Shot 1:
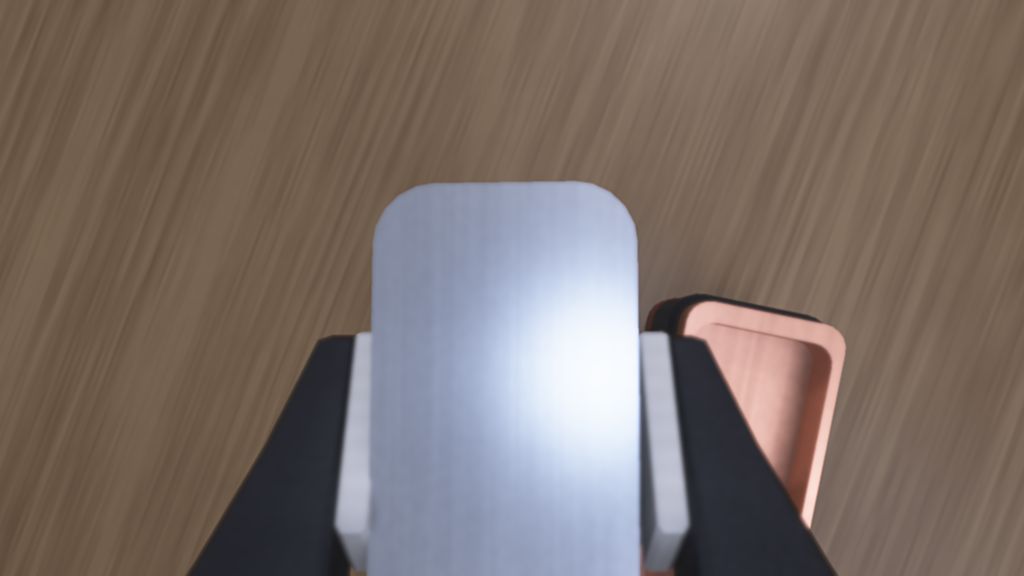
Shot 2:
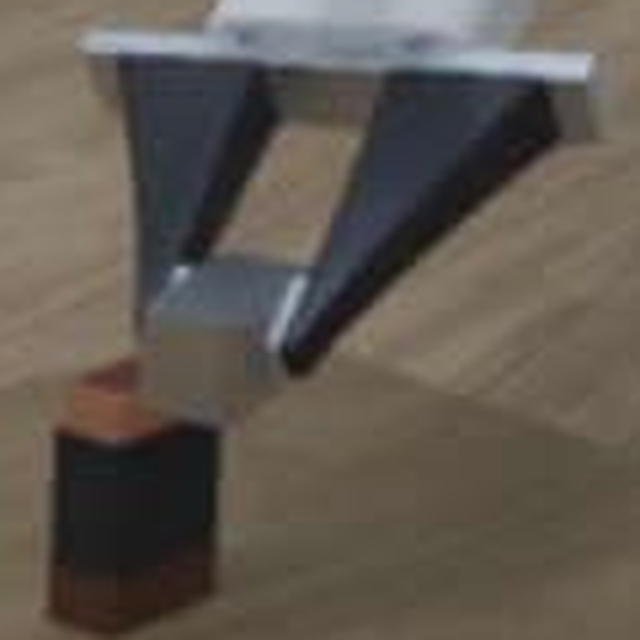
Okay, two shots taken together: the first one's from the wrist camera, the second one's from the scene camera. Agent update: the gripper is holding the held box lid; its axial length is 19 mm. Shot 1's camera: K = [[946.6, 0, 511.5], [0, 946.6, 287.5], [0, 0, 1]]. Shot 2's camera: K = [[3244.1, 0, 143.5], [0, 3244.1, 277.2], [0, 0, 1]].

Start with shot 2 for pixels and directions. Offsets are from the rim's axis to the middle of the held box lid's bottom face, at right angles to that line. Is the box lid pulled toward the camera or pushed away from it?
pulled

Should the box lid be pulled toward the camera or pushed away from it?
pushed

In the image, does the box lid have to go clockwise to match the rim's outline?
Yes.

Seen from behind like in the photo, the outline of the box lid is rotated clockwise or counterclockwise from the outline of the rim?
counterclockwise

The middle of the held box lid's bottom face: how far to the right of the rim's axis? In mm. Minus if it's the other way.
15

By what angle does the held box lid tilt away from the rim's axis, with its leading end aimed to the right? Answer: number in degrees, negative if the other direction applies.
0.8

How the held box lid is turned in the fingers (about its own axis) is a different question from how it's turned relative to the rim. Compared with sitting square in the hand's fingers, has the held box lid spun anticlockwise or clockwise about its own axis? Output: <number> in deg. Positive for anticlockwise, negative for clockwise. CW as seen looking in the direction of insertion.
-0.2

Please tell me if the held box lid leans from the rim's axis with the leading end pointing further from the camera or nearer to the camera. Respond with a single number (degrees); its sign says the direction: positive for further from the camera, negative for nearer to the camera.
3.1

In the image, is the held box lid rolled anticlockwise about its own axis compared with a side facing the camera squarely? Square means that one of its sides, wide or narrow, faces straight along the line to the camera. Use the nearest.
No
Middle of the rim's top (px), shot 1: x=736, y=477
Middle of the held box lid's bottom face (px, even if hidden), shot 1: x=523, y=416
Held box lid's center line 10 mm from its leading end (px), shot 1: x=513, y=421
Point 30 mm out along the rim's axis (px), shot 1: x=812, y=560
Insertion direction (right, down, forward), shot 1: [0.09, 0.03, 1.00]
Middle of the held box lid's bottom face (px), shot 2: x=226, y=387
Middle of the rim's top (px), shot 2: x=141, y=371
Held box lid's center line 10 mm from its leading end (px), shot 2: x=228, y=334
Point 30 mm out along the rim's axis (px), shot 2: x=148, y=211
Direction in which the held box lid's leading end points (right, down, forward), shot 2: [-0.02, 0.94, 0.34]
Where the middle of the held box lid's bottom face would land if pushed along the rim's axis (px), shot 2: x=225, y=399
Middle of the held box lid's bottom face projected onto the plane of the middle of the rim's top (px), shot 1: x=525, y=413
